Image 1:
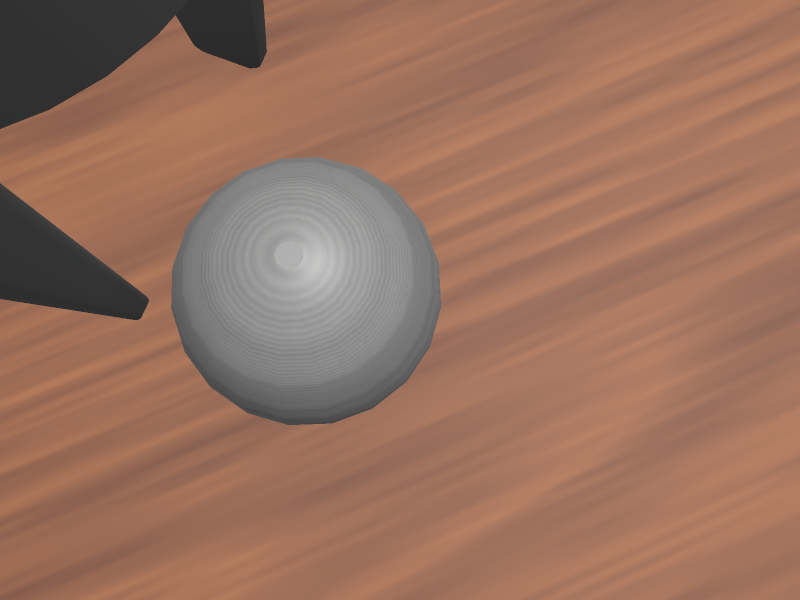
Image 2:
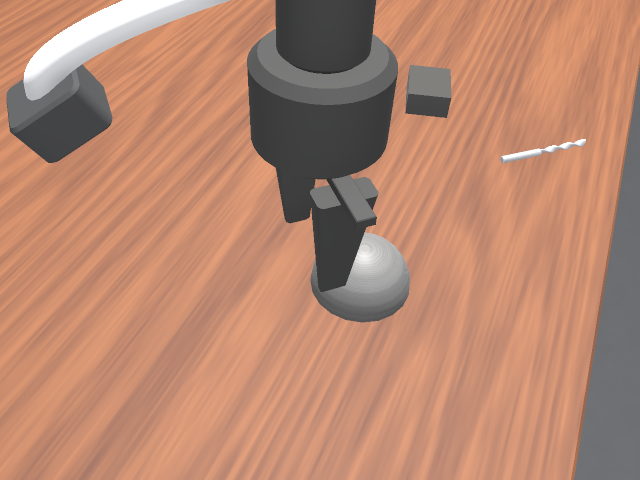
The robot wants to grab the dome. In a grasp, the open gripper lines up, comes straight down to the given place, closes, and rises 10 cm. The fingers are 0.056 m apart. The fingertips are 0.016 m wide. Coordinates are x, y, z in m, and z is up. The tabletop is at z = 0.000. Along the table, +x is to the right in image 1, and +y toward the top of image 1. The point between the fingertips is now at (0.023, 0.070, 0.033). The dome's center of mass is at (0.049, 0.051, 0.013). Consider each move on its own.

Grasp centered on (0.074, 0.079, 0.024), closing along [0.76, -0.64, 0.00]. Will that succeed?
No.

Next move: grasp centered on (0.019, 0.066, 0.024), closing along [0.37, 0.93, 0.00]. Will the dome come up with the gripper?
No

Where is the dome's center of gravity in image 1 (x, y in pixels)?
(302, 279)

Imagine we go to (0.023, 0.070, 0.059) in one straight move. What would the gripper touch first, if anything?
Nothing
